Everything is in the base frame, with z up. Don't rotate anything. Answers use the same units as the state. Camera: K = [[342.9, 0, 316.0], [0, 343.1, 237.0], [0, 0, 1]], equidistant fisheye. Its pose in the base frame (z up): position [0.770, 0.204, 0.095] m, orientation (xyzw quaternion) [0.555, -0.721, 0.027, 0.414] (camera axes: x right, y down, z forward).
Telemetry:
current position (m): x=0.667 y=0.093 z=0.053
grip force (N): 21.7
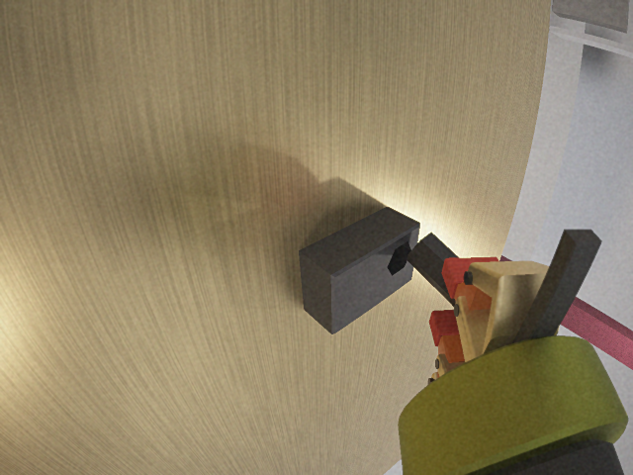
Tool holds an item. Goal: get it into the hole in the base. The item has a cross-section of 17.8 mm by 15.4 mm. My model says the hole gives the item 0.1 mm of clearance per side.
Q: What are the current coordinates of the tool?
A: x=0.667 y=0.093 z=0.053
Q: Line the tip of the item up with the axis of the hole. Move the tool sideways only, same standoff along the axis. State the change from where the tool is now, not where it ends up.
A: x=-0.007 y=0.006 z=0.000
